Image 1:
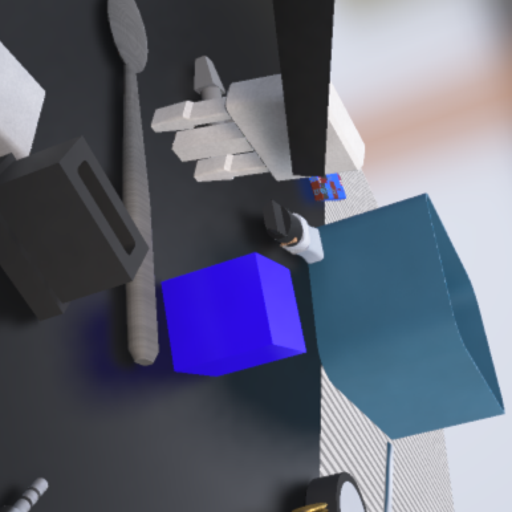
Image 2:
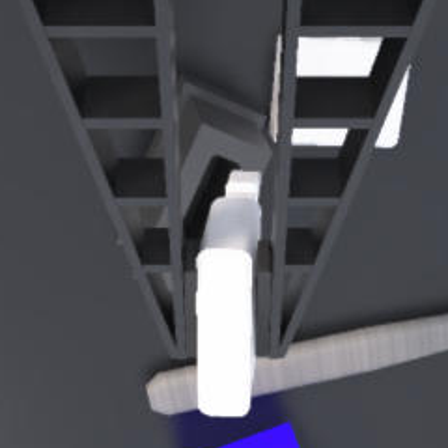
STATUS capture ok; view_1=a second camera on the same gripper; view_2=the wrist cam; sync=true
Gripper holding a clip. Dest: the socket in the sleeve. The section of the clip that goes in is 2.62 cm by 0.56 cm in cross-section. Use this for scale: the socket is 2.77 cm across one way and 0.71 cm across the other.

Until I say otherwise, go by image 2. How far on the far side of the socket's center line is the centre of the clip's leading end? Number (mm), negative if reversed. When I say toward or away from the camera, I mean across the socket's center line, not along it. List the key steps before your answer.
Image 2: tip at [244, 230], socket at [201, 217]
Image 1: tip at [178, 146], socket at [107, 208]
Let g be the gap along the axis, d the offset away from image 2's camera, and s the offset to the right in image 2
s ≈ 7.5 mm
In image 2 it looks 5.0 mm out along the axis: 0.38 g + 0.92 d - 0.04 s = 5.0
In image 1 it looks 21.6 mm out along the axis: 0.87 g + 0.44 d + 0.21 s = 21.6
Solving: g = 25.4 mm, d = -4.7 mm
Answer: -4.7
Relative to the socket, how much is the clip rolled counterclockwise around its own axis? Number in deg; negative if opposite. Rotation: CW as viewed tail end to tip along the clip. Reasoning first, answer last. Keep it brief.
Across its tip, its midline runs from [230, 229] to [259, 230]
Matched to the socket, that would run from [232, 223] to [257, 236]
So it's rolled about 25° counterclockwise
Answer: 25
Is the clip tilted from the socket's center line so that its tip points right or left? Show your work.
Tip at [244, 230]
30 mm back along its center line: [231, 298]
If it were straight, that would be at [272, 296]
The difference has a component of 38.5 px left
At about 5.83 px/mm, that's 38.5 / 5.83 = 6.6 mm
Its tail end leans asin(6.6 / 30) = 13° that way, so its tip points right
Answer: right
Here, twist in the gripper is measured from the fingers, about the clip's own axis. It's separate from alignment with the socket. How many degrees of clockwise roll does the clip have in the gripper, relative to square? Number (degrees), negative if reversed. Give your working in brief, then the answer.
Across its tip, its midline runs from [230, 229] to [259, 230]
Square in the fingers, that would run from [230, 229] to [259, 230]
So it's rolled about 0°
Answer: 0
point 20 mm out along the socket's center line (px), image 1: [173, 185]
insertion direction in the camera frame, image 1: [-0.92, 0.30, 0.26]
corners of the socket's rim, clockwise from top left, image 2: [213, 152], [243, 165], [190, 277], [161, 266]
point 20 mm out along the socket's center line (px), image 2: [213, 253]
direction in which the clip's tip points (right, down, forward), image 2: [0.09, -0.56, 0.83]
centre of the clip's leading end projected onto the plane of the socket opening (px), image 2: [226, 185]
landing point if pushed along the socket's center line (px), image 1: [93, 177]
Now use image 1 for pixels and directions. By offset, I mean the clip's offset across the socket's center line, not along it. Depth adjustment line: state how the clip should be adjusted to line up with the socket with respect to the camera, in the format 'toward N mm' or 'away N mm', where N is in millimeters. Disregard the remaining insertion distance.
away 0.8 mm
